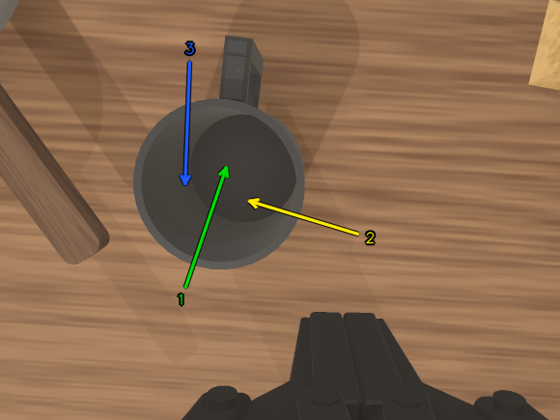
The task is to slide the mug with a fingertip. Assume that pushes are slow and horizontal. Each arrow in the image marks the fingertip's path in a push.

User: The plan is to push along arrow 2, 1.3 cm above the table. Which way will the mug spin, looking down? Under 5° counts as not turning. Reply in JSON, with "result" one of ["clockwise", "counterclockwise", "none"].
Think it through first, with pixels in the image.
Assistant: The push goes from (357, 233) to (249, 201).
In the image, it goes mostly left.
The center of mass is at (237, 163). Projected to the push's height, it's at (243, 159).
The push's line passes below the center of mass.
Pushing left, below the center of mass, turns it clockwise.
Answer: {"result": "clockwise"}
